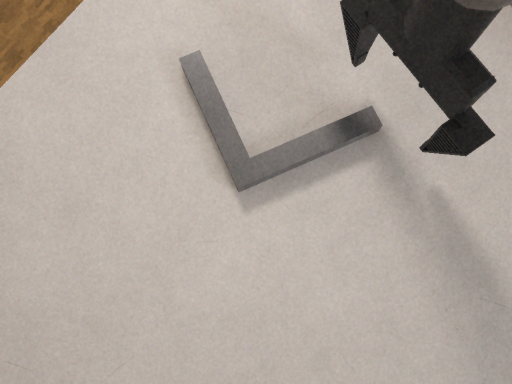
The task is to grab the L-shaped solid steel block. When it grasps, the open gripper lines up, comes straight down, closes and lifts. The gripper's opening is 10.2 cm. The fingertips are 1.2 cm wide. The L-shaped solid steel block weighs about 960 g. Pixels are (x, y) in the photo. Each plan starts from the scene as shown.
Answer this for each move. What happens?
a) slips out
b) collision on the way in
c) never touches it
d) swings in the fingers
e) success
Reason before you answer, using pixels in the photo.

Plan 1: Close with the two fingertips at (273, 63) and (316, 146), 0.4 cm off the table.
Way in: a finger hits the L-shaped solid steel block at (323, 141).
Answer: b

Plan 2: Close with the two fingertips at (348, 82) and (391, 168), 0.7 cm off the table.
Way in: clear.
The fingers overlap it by 1.2 cm from their tips.
Width at the pads: 2.3 cm
Once gripped, the pads press on it head-on.
Weight: about 960 g
Center of mass: (264, 131), 10.7 cm horizontally from the middle of where it's gripped
That's more twist than the pads can resist.
Answer: d
